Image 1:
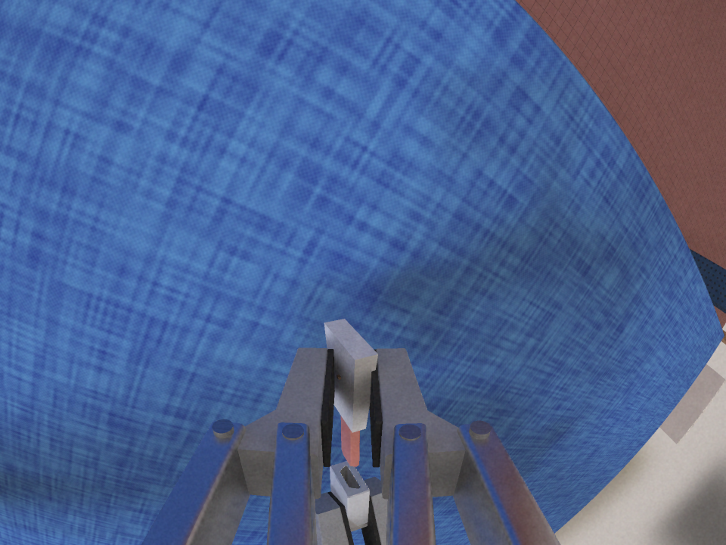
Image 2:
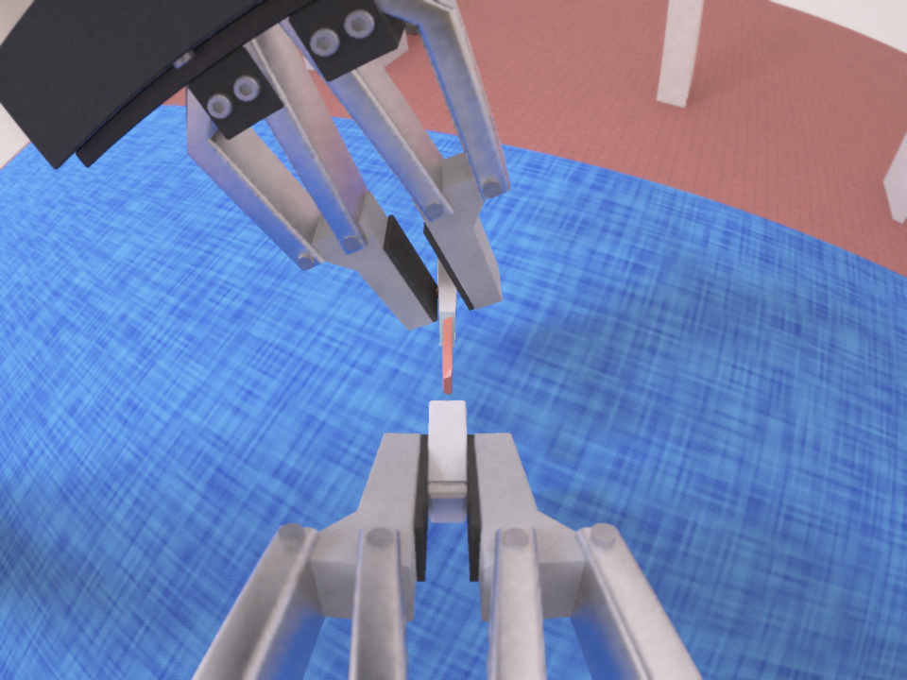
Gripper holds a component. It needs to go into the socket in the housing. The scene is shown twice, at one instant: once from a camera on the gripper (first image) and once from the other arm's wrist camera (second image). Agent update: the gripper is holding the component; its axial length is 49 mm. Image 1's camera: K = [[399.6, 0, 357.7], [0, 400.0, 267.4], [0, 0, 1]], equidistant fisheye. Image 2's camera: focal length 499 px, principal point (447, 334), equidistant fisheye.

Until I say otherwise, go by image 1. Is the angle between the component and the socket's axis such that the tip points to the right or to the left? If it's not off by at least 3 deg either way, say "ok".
ok
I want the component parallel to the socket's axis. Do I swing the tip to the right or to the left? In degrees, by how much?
0 deg
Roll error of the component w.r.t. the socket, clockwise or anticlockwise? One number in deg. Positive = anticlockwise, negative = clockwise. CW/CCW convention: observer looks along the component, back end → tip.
0
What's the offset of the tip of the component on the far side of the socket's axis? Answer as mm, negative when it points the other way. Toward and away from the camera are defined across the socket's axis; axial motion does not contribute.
0
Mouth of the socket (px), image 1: (349, 477)
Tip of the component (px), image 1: (349, 459)
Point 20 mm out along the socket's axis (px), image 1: (349, 439)
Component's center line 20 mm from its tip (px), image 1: (349, 416)
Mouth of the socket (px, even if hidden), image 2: (447, 418)
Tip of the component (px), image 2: (447, 386)
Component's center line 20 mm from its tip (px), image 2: (447, 330)
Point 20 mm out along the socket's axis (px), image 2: (447, 357)
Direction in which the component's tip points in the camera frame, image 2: [0.00, 0.74, -0.68]
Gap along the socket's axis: 10 mm
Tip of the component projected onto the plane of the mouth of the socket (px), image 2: (447, 418)
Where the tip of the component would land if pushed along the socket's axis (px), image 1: (349, 477)
